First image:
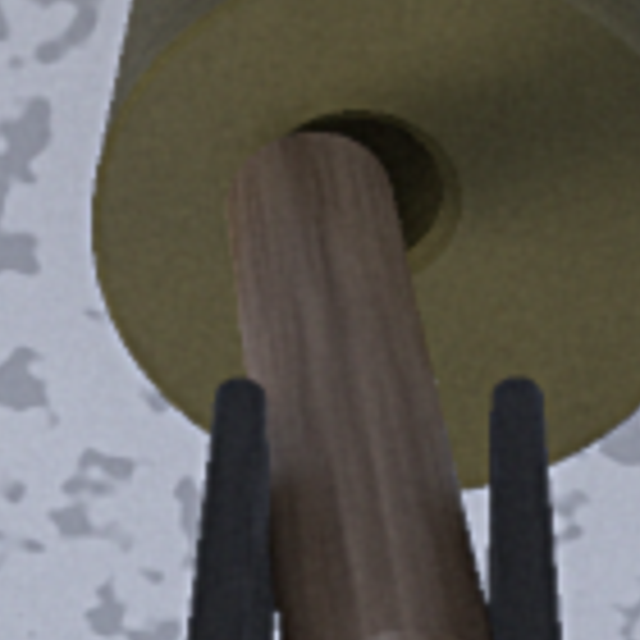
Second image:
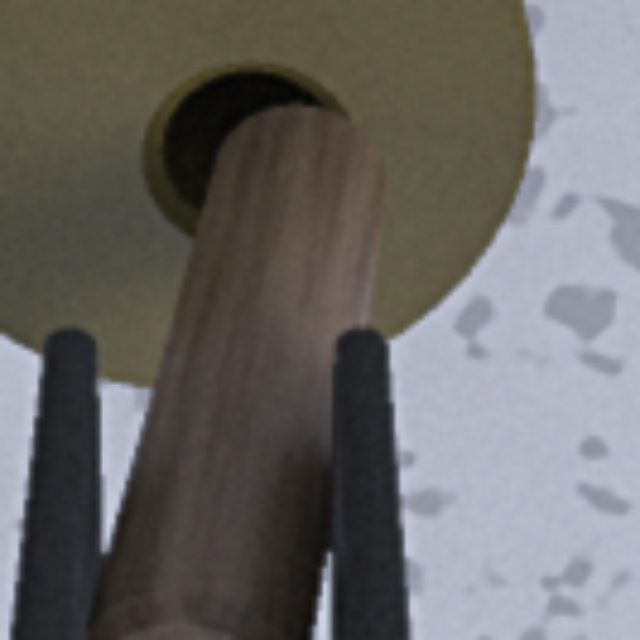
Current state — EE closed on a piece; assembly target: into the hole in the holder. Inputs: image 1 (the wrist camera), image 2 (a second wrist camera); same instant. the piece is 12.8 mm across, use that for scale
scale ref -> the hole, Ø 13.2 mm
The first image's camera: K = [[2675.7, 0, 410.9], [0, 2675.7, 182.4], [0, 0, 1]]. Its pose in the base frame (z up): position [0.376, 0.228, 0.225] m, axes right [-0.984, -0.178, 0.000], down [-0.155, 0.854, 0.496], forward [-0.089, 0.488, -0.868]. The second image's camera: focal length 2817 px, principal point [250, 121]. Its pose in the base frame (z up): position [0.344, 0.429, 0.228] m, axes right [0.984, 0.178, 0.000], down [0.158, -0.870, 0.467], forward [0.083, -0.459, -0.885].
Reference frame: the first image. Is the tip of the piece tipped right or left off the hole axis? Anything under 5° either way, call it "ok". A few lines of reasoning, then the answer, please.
Tip at [308, 196]
50 mm back along its center line: [380, 611]
If it were straight, that would be at [280, 607]
The difference has a component of 100.3 px right
At about 16.41 px/mm, that's 100.3 / 16.41 = 6.1 mm
Its rear end leans asin(6.1 / 50) = 7° that way, so its tip points left
Answer: Left
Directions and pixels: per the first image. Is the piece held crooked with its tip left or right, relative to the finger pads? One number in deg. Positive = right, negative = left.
-7
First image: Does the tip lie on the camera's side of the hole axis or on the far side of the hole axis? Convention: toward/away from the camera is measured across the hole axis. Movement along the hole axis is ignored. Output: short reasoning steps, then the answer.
The first image: tip at [308, 196], hole at [358, 201]
The second image: tip at [302, 175], hole at [250, 159]
Let g be the gap along the axis, d the offset away from the first image's camera, and s the offset to the right in the first image
s ≈ -3.9 mm
In the first image it looks -0.3 mm out along the axis: 0.5 g + 0.86 d + 0.02 s = -0.3
In the second image it looks 1.2 mm out along the axis: 0.48 g - 0.88 d - 0.05 s = 1.2
Solving: g = 0.8 mm, d = -0.7 mm
Answer: Camera's side
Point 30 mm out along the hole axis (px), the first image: [351, 423]
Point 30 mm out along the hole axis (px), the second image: [250, 383]
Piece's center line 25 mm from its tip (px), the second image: [262, 354]
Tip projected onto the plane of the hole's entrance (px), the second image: [302, 170]
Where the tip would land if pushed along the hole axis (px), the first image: [308, 191]
